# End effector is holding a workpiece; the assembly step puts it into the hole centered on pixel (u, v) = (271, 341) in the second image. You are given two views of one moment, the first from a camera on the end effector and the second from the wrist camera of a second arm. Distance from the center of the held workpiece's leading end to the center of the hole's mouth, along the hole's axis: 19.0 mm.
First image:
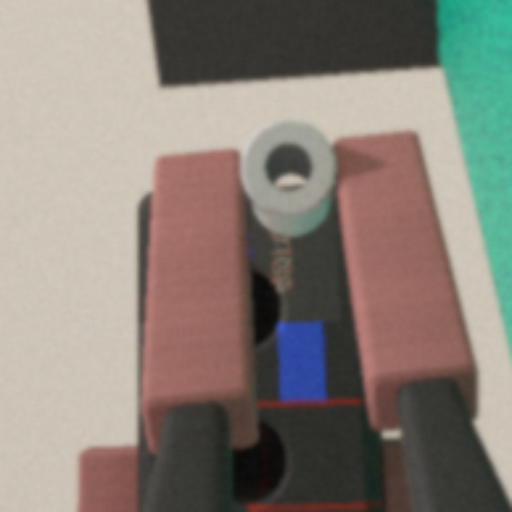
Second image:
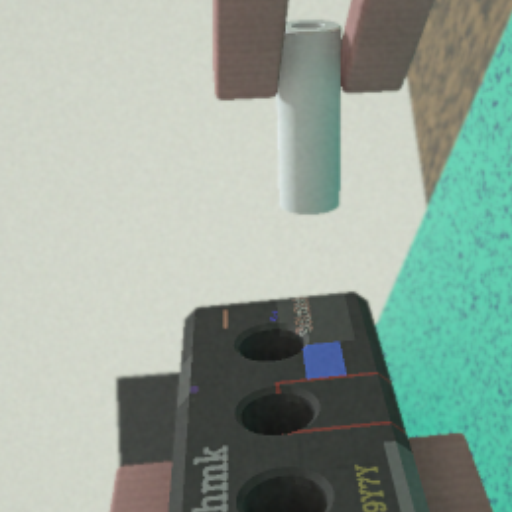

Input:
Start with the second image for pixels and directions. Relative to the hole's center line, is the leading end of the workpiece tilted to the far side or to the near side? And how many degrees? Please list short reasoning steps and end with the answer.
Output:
If it were straight, the workpiece would be seen about 68° from end-on
It's seen about 69° from end-on
Its rear end leans 69 - 68 = 1° to the far side, so its leading end points to the near side
So: 1° to the near side
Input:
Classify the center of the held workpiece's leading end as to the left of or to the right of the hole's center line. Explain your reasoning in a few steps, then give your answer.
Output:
Leading end at [309, 203], hole at [271, 341]
Gap along the axis ≈ 19.0 mm
Pushed straight in, it lands at [316, 298]
Its miss has a component of 49.0 px right
Scale that way ≈ 5.58 px/mm
Offset = 49.0 / 5.58 = 8.8 mm
So: right
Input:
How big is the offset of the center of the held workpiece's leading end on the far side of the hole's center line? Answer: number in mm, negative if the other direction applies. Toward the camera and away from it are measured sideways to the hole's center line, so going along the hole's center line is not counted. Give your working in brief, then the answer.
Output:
Leading end at [309, 203], hole at [271, 341]
Gap along the axis ≈ 19.0 mm
Pushed straight in, it lands at [316, 298]
Its miss has a component of 38.9 px to the far side
Scale that way ≈ 2.72 px/mm
Offset = 38.9 / 2.72 = 14.3 mm
So: 14.3
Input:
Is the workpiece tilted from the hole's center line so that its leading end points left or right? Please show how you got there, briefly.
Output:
Leading end at [309, 203]
30 mm back along its center line: [308, 29]
If it were straight, that would be at [296, 31]
The difference has a component of 11.7 px right
At about 6.19 px/mm, that's 11.7 / 6.19 = 1.9 mm
Its rear end leans asin(1.9 / 30) = 4° that way, so its leading end points left
So: left
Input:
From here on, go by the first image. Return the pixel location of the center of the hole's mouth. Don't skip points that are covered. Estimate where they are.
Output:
[242, 307]
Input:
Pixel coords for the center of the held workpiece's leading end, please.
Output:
[291, 195]
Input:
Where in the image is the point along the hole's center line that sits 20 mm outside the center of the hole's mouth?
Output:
[225, 307]
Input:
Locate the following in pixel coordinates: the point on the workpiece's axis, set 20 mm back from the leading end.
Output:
[289, 178]
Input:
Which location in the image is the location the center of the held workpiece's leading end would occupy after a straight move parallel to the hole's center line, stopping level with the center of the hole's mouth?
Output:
[300, 206]
